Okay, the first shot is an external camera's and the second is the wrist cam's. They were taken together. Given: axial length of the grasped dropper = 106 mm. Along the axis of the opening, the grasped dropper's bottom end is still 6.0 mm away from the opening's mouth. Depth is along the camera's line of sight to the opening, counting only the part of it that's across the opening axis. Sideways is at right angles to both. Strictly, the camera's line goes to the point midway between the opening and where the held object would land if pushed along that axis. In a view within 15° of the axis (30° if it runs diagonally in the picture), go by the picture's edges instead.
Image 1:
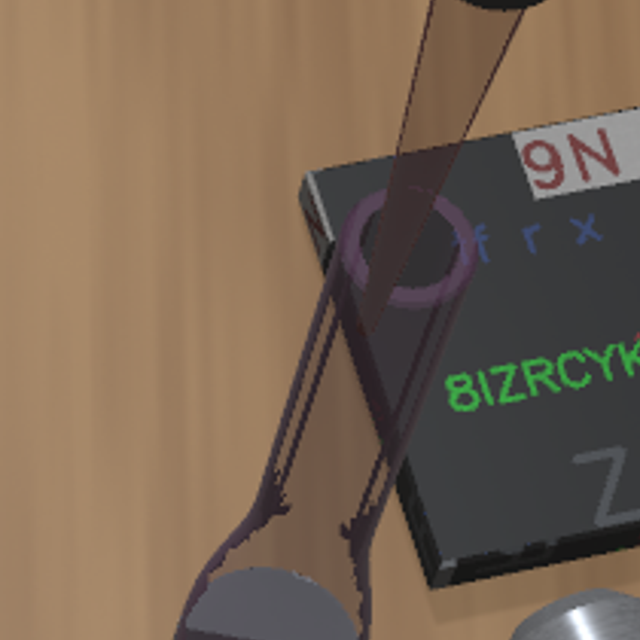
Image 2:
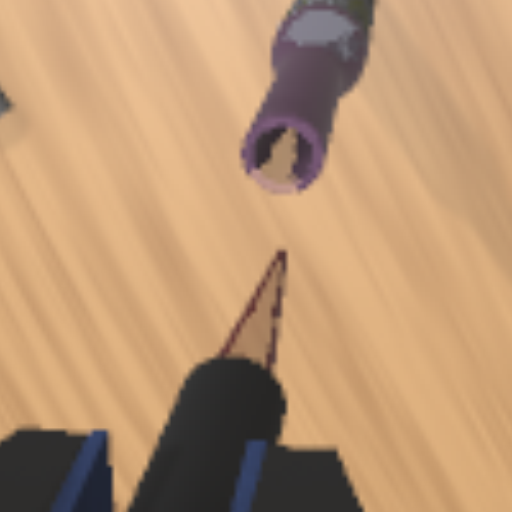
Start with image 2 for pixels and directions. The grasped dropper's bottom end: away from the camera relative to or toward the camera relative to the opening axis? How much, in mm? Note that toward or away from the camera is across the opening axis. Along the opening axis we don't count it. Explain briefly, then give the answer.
Image 2: tip at [282, 254], opening at [282, 155]
Image 1: tip at [364, 328], opening at [409, 244]
Let g be the gap along the axis, d the offset away from image 2's camera, and s the offset to the right in image 2
s ≈ 3.9 mm
In image 2 it looks 12.8 mm out along the axis: 0.27 g + 0.96 d - 0.04 s = 12.8
In image 1 it looks -7.4 mm out along the axis: 0.52 g - 0.78 d - 0.35 s = -7.4
Solving: g = 6.1 mm, d = 11.8 mm
So: away, 11.8 mm
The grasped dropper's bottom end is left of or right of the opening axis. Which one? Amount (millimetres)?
right, 3.9 mm
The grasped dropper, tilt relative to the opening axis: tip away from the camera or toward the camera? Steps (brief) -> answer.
If it were straight, the grasped dropper would be seen about 20° from end-on
It's seen about 18° from end-on
Its rear end leans 20 - 18 = 2° toward the camera, so its tip points away from the camera
So: away
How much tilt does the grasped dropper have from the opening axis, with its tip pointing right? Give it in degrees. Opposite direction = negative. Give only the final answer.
1
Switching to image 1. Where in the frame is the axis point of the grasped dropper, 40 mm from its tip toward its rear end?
[464, 41]
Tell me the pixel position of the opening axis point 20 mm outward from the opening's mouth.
[454, 116]
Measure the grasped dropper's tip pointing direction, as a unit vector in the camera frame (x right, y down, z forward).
[-0.04, 0.44, 0.90]
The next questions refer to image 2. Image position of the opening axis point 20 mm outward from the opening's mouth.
[268, 196]
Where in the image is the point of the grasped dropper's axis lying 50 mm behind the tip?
[234, 398]
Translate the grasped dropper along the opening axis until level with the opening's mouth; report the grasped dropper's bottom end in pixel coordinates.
[286, 240]
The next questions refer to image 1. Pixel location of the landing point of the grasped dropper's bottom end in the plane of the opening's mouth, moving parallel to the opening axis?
[352, 364]
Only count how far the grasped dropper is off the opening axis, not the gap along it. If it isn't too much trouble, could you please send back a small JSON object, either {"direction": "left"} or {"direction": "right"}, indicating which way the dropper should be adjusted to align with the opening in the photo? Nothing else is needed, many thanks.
{"direction": "right"}
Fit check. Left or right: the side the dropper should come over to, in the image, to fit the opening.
Right
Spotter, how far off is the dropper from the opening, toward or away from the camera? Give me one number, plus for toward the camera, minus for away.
+12.3 mm
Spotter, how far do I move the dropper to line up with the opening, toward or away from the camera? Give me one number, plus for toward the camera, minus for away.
-12.3 mm
